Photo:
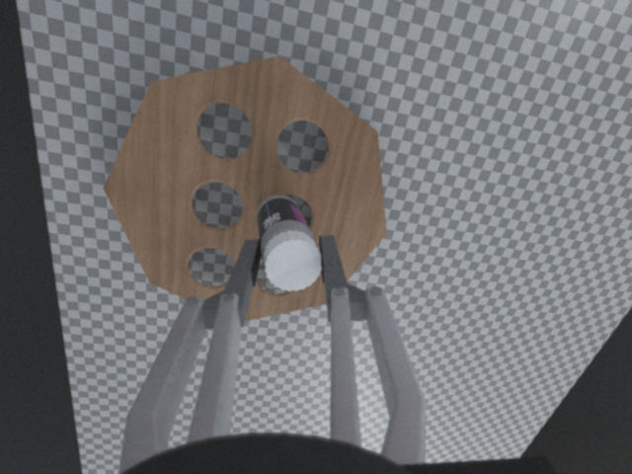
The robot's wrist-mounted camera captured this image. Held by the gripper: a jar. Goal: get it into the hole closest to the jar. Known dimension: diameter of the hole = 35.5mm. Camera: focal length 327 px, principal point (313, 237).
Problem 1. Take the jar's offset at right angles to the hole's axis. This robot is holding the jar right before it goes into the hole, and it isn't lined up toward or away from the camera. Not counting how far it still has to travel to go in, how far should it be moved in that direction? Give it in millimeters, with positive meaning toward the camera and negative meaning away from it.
-5 mm
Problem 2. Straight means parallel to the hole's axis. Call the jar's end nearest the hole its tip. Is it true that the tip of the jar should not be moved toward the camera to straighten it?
No
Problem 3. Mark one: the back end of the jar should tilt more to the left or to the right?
left
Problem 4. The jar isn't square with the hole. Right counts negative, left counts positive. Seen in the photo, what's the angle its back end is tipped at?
-6°
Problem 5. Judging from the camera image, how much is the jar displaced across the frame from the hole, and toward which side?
8 mm toward the left
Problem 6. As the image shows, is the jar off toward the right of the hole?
No
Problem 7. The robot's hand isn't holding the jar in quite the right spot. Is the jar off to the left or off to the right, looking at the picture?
It's off to the left.
